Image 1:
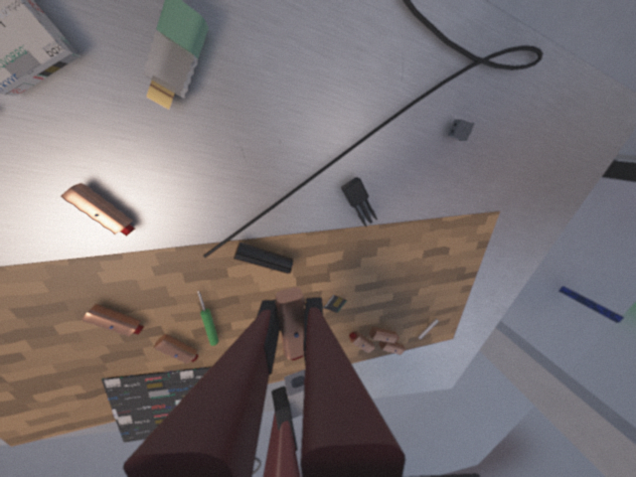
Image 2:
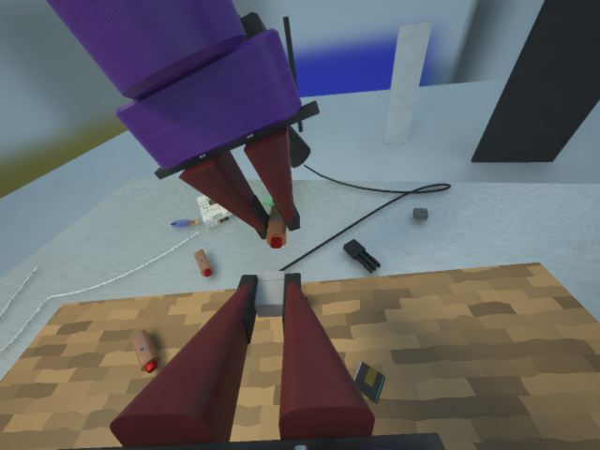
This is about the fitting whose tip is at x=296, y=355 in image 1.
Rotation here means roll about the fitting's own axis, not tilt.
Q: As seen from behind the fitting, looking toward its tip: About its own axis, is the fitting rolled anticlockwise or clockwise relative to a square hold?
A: anticlockwise

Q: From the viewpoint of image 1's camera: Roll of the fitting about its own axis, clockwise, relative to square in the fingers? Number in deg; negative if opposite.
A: -20

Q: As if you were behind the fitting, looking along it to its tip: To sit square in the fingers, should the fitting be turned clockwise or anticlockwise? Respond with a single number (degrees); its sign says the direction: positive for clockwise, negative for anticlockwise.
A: 20

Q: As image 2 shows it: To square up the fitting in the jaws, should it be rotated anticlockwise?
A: yes

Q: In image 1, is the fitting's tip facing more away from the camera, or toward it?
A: away
